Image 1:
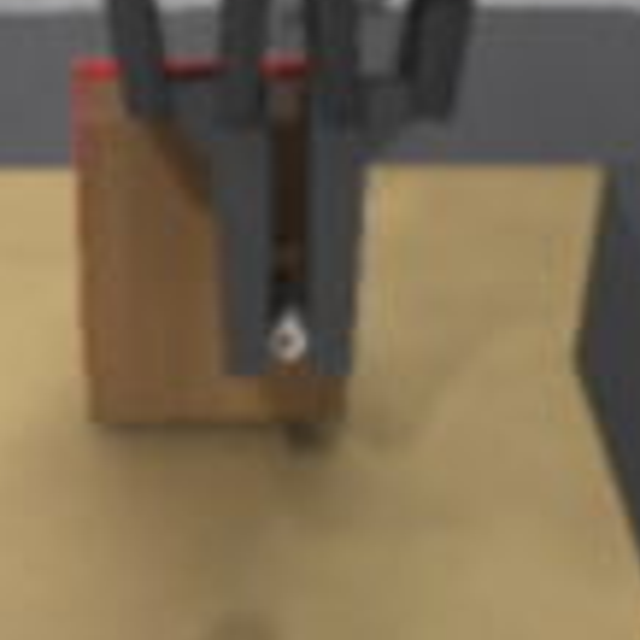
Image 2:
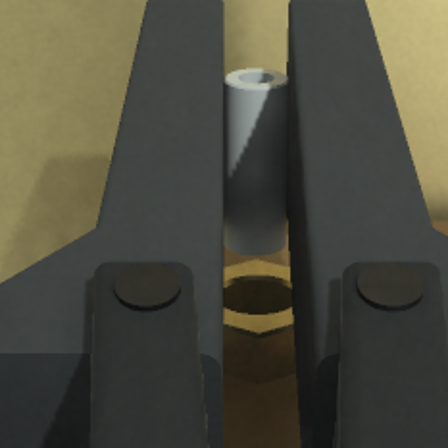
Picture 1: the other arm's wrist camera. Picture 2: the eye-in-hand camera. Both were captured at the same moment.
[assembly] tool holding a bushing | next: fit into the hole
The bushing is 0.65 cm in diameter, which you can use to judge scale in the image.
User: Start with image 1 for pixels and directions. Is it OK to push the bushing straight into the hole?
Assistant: Not yet. Shift the bushing 1 mm away from the camera. Then push it straight in.
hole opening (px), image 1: [277, 289]
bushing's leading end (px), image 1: [281, 299]
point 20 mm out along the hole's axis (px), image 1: [284, 336]
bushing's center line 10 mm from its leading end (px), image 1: [284, 323]
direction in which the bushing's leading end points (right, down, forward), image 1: [0.01, -0.44, 0.90]
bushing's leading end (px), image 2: [255, 242]
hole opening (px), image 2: [257, 294]
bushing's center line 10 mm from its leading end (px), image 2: [255, 151]
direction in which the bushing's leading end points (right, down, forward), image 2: [0.00, 0.94, 0.35]
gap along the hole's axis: 6 mm
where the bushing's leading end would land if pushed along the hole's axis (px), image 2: [254, 297]
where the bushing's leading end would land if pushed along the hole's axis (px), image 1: [278, 285]
